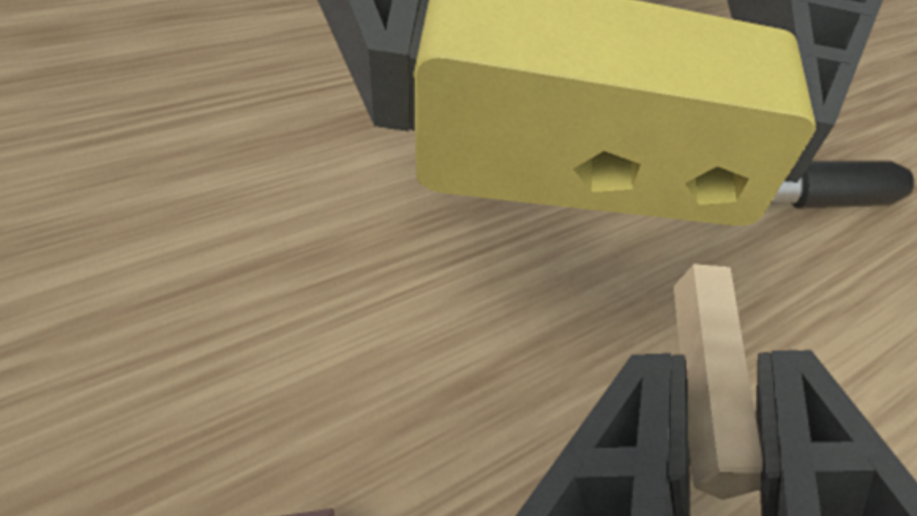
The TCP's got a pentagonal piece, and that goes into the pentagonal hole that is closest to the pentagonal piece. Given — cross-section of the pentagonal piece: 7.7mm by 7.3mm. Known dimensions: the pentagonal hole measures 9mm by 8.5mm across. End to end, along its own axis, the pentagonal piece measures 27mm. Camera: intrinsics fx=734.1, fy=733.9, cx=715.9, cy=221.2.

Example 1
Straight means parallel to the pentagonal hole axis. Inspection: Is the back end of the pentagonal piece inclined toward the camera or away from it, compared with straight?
The back end is inclined 9° toward the camera.

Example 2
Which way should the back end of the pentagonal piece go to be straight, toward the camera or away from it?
Away from the camera, by 9°.

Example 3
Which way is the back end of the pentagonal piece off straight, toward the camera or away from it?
Toward the camera, by 9°.

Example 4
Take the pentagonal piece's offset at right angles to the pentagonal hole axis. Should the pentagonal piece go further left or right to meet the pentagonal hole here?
right

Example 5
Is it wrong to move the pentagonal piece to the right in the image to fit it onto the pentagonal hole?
No

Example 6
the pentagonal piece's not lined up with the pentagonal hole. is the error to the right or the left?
to the left

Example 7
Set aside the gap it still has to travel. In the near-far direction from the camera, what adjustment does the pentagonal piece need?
Move it farther from the camera.

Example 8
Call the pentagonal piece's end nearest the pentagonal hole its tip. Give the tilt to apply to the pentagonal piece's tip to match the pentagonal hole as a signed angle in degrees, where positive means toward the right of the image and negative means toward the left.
+2°

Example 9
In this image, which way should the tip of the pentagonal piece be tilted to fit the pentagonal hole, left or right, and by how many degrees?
Right, 2 degrees

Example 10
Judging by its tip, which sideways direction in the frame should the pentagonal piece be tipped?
Right

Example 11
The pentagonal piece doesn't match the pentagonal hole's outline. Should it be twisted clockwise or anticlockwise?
clockwise

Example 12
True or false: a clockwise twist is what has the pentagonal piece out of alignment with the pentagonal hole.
False
